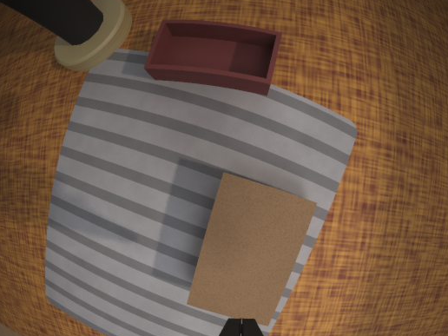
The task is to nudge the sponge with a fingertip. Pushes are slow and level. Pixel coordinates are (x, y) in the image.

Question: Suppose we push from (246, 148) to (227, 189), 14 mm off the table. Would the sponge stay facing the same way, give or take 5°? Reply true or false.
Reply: false
